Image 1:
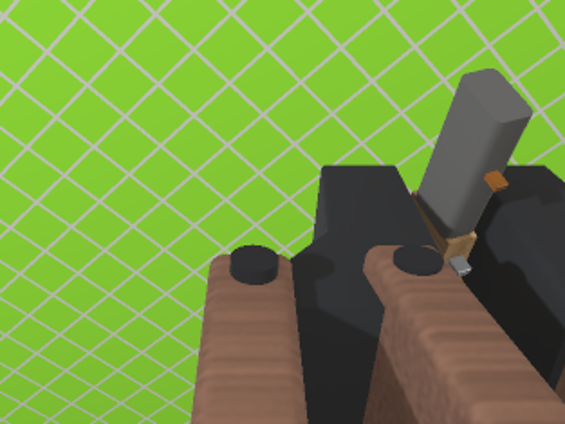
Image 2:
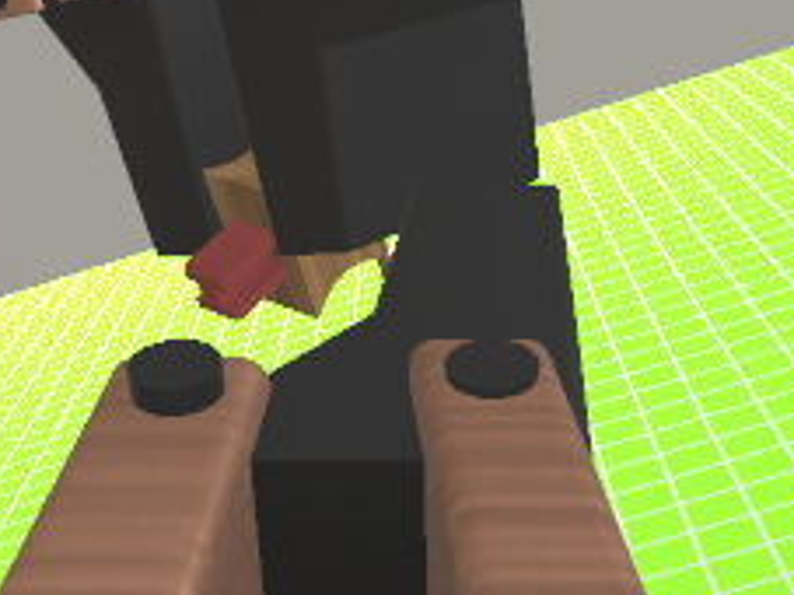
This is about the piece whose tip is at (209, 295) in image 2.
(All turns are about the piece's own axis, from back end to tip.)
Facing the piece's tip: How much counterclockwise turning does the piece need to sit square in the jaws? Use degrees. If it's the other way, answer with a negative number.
18.7
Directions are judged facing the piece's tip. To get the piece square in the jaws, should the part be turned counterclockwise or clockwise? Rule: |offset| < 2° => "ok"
counterclockwise
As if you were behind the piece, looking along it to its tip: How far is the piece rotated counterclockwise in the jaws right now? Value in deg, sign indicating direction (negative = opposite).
18.7
